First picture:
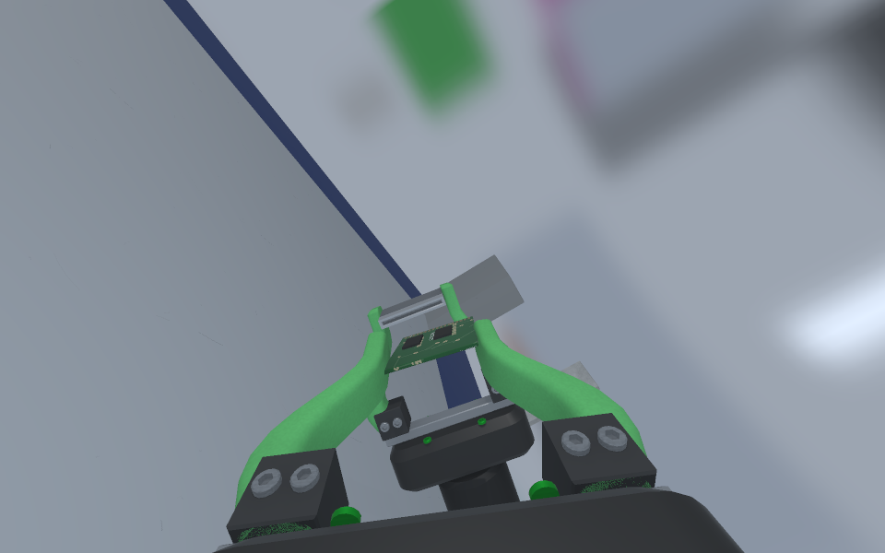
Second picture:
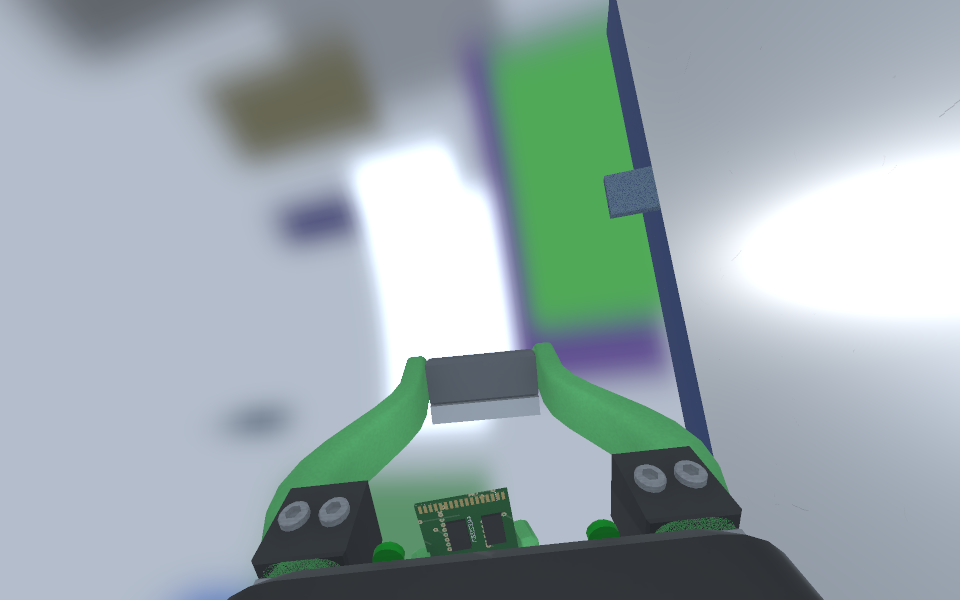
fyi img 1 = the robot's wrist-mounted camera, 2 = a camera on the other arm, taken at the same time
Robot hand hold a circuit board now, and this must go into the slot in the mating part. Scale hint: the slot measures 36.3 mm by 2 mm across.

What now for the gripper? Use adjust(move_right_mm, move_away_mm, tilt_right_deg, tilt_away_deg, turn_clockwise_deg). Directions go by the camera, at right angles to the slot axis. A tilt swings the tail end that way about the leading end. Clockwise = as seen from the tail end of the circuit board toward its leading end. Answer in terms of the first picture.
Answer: adjust(-13.3, 0.6, 6, 6, -2)

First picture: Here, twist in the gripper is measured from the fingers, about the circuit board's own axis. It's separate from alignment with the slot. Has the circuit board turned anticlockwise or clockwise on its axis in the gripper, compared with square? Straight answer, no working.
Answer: anticlockwise
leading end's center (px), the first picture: (437, 328)
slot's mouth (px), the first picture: (412, 313)
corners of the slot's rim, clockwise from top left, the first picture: (382, 322), (441, 300), (442, 303), (383, 325)
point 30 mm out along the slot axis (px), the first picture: (410, 330)
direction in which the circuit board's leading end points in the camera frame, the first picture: [0.07, -0.07, 0.99]
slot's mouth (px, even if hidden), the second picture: (486, 415)
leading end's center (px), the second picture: (460, 496)
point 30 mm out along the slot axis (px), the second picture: (493, 487)
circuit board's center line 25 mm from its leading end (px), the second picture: (472, 545)
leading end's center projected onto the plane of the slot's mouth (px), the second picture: (451, 424)
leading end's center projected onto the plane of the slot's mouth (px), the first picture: (435, 311)

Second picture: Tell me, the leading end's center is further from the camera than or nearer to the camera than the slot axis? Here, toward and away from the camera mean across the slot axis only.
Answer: nearer

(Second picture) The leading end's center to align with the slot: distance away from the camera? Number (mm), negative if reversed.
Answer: 2.8

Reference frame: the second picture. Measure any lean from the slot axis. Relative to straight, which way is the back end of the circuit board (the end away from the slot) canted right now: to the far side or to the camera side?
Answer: Far side

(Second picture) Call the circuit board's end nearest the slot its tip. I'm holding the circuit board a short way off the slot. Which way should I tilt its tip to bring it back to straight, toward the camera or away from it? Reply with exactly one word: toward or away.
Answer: away
